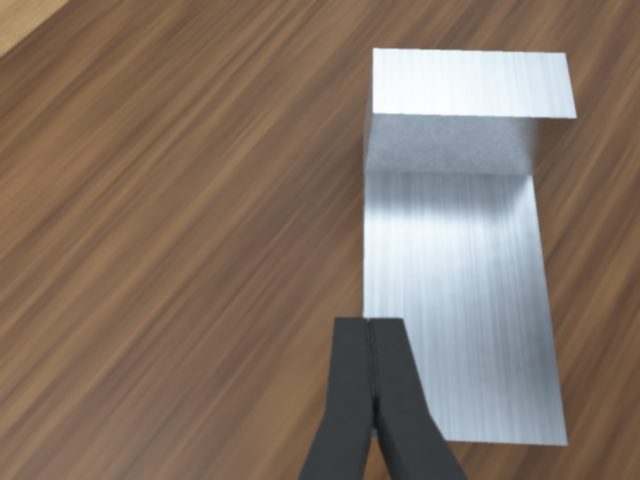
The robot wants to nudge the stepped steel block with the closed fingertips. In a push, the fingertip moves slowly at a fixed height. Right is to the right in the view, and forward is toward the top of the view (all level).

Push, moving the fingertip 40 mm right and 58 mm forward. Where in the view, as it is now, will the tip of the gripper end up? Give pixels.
(497, 134)

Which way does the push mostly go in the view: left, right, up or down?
up

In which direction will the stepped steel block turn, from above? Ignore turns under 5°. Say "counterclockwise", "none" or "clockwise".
none

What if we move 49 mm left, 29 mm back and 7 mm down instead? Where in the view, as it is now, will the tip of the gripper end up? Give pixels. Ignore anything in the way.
(168, 457)

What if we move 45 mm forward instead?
(362, 175)

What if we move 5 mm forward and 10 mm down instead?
(364, 322)

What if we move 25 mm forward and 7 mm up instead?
(366, 229)
